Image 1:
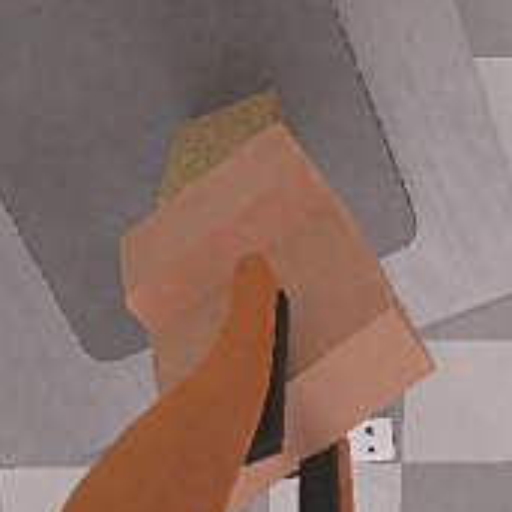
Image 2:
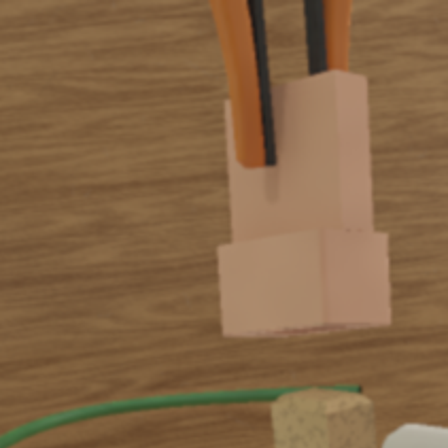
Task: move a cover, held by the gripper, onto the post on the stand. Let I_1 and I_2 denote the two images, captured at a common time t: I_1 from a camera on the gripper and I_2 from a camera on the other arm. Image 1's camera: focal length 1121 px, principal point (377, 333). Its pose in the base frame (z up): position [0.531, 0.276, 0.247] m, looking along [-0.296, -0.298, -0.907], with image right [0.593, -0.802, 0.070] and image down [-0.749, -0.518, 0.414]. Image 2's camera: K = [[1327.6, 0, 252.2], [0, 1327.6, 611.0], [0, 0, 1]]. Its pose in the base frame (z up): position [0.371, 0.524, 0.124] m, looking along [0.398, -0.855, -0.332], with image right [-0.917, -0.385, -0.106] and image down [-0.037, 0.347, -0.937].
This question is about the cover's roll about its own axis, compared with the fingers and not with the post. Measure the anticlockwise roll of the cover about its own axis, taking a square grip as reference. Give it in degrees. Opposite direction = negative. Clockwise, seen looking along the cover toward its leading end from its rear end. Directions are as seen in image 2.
+14
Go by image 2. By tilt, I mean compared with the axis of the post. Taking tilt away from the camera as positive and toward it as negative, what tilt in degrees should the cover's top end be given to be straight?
-11°
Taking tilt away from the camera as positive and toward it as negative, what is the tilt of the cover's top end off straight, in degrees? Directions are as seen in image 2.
+11°
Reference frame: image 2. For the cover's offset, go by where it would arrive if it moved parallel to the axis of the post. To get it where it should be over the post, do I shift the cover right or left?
right
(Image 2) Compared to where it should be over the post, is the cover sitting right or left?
left
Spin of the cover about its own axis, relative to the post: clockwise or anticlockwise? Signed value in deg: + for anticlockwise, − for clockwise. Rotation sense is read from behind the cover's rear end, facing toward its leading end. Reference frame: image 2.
+13
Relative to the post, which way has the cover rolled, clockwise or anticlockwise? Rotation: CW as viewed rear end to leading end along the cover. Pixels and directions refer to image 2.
Anticlockwise
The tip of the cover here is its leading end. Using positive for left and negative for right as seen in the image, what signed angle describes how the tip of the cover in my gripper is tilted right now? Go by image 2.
2°
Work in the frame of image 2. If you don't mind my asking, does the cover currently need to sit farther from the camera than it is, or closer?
closer
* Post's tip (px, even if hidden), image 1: (228, 214)
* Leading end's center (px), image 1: (242, 236)
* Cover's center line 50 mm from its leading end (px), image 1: (302, 415)
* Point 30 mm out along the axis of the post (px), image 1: (217, 283)
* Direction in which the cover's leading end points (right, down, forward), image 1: [-0.24, -0.48, 0.84]
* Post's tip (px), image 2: (320, 394)
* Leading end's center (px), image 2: (306, 330)
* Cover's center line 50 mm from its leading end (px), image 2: (293, 92)
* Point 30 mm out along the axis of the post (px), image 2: (308, 255)
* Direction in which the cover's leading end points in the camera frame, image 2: [0.06, 0.99, 0.15]
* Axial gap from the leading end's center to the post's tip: 13.9 mm
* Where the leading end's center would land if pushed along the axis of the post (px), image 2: (312, 393)
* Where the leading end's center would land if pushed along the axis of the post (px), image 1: (246, 207)
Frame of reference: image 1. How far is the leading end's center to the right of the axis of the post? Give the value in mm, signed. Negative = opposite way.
+2.7
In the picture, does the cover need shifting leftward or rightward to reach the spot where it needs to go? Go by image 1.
It needs shifting leftward.
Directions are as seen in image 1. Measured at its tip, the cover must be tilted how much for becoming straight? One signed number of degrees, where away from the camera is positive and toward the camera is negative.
+3°
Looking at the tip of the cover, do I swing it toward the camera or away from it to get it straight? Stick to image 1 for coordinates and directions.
Away
